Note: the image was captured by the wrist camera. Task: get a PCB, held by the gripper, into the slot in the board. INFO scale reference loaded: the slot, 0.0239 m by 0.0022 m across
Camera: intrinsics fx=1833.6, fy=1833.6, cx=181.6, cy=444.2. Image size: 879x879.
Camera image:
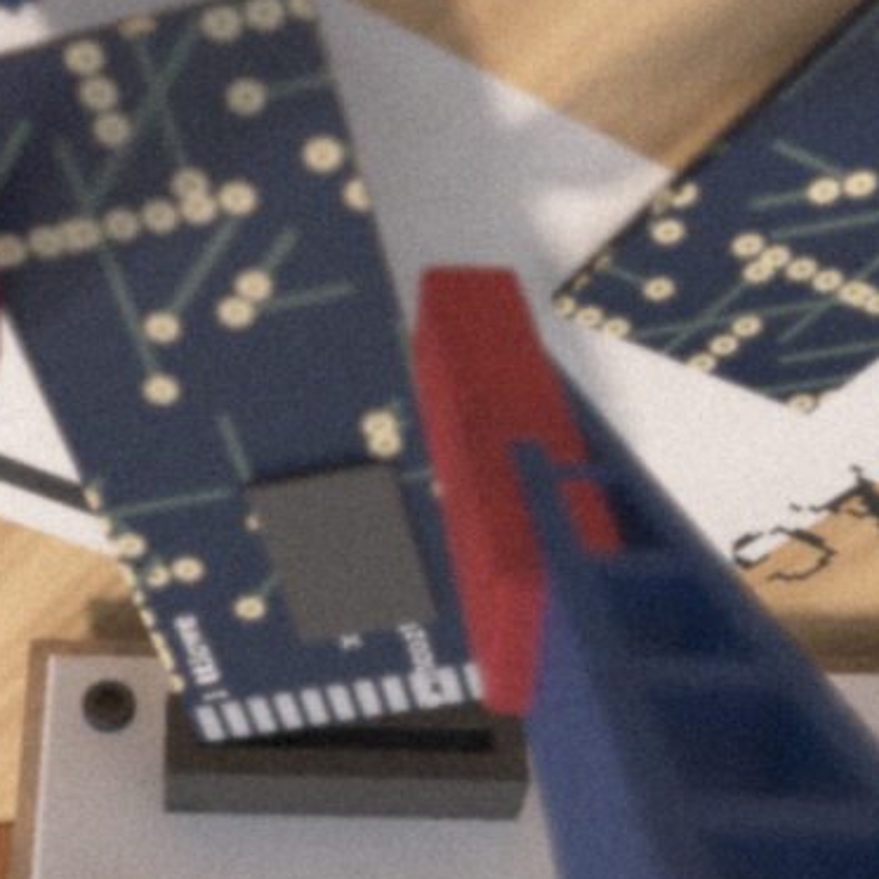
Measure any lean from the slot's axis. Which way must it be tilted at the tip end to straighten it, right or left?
left
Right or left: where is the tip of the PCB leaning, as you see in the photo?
right
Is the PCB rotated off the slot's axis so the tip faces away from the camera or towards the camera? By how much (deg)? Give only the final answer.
towards, 8.6 degrees
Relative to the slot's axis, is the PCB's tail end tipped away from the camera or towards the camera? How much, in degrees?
away, 8.6 degrees
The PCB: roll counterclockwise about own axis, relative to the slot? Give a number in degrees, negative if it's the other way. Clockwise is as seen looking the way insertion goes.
-0.3
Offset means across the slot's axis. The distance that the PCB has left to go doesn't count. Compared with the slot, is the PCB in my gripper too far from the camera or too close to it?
It's too close to the camera.
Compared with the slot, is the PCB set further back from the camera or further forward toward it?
Further forward
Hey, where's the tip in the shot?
[352, 712]
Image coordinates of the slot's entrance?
[345, 736]
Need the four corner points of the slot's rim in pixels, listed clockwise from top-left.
[196, 720], [493, 727], [495, 752], [196, 745]
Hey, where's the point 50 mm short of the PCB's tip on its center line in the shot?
[143, 153]
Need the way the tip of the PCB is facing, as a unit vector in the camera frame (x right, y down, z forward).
[0.30, 0.73, 0.62]
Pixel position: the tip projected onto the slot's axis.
[357, 663]
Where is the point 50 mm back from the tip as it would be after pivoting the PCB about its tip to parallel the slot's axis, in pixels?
[429, 242]
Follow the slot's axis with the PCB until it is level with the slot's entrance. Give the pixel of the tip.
[341, 783]
